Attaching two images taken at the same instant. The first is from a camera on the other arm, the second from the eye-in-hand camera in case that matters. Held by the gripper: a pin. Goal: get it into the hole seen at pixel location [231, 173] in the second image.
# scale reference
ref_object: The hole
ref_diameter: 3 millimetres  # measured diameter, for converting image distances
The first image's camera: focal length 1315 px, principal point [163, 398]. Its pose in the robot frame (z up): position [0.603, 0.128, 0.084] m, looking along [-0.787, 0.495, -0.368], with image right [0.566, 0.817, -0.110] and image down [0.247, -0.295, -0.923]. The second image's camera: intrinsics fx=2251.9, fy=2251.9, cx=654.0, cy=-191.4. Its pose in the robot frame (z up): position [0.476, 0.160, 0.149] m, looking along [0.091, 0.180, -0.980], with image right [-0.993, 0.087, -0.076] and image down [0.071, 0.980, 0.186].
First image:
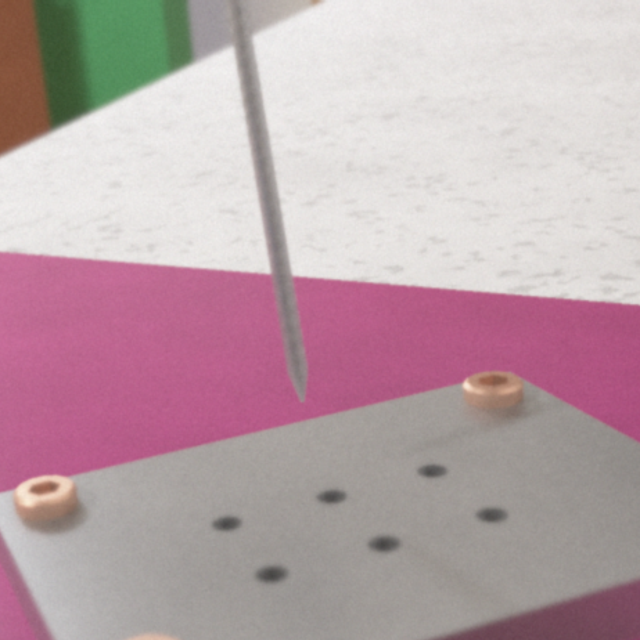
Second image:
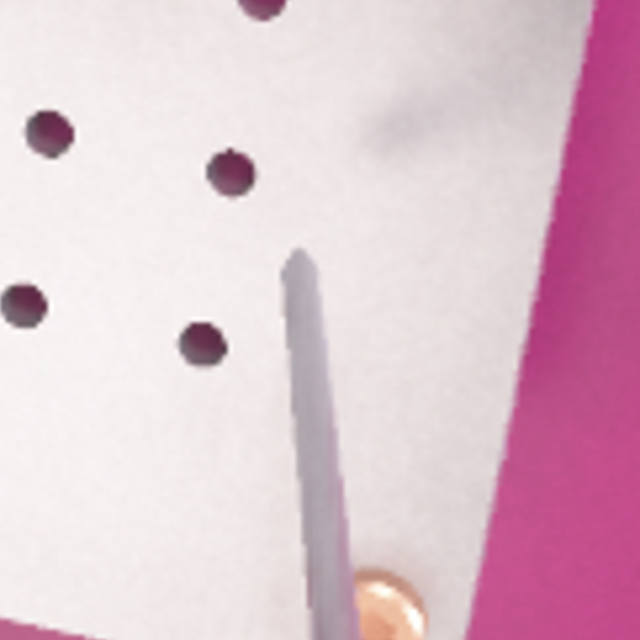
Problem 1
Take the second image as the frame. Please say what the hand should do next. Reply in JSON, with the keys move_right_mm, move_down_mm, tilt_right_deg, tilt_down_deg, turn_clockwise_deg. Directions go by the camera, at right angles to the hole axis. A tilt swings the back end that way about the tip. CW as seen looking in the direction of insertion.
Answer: {"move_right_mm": -5.7, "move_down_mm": -1.3, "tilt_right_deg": -16, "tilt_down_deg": -4, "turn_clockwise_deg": 0}
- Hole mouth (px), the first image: [332, 496]
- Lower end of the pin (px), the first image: [302, 402]
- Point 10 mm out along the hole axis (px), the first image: [325, 402]
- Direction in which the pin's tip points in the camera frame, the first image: [0.17, 0.98, 0.10]
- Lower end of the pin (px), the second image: [297, 248]
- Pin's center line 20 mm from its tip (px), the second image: [316, 437]
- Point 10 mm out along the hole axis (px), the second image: [183, 237]
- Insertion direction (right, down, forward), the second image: [0.08, -0.19, 0.98]
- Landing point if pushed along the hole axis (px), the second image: [328, 196]
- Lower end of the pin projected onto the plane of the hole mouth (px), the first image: [308, 474]
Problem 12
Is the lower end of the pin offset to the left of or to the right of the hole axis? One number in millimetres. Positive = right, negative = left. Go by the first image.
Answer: -2
